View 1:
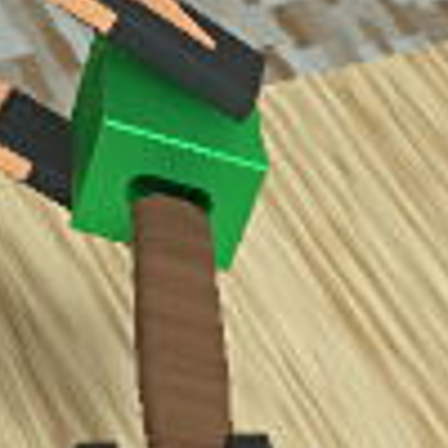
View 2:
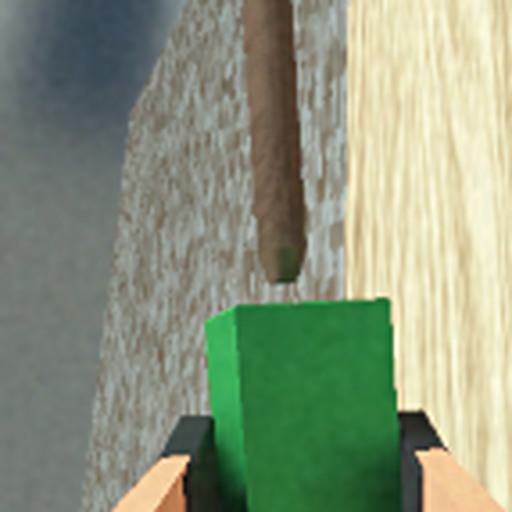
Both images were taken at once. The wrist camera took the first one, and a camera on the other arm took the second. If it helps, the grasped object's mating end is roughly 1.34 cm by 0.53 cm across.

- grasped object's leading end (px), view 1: (170, 206)
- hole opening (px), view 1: (168, 200)
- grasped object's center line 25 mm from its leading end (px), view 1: (176, 285)
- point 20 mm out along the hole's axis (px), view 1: (172, 260)
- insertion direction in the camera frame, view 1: [-0.05, -0.65, 0.76]
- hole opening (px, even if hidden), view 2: (290, 309)
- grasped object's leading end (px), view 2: (283, 282)
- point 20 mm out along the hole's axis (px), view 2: (281, 162)
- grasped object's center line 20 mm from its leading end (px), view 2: (274, 134)
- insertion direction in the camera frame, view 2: [0.06, 0.99, 0.10]
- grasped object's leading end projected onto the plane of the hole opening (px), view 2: (285, 309)
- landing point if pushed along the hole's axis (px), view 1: (169, 196)
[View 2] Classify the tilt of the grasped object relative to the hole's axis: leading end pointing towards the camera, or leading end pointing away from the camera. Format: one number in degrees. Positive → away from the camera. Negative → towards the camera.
0
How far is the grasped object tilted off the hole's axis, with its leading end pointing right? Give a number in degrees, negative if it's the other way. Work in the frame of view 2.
0
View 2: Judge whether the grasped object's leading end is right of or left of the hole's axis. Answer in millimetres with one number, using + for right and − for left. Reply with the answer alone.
-0.7
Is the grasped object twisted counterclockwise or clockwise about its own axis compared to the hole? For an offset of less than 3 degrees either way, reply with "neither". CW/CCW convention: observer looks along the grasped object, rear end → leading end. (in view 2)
neither
